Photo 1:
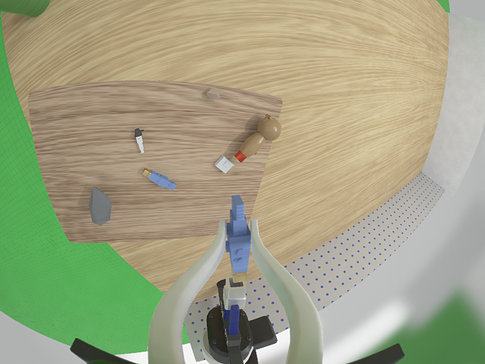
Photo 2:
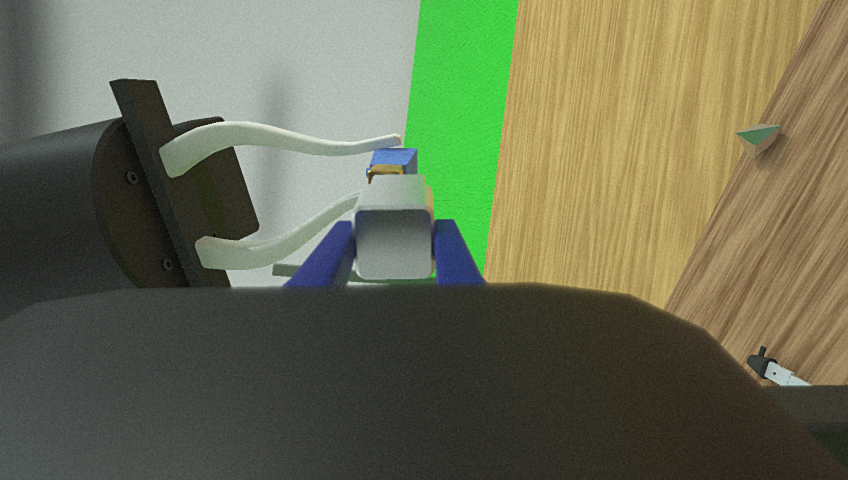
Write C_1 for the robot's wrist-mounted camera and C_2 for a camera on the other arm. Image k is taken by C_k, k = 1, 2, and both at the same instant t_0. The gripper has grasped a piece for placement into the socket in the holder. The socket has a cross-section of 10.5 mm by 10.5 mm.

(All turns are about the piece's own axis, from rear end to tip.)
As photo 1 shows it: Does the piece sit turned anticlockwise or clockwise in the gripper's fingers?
anticlockwise

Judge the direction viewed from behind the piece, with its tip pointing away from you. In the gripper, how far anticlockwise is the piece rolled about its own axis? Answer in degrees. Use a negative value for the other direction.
12

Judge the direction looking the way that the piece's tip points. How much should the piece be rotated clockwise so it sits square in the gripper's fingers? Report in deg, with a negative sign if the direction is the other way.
12

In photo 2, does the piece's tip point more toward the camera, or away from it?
toward
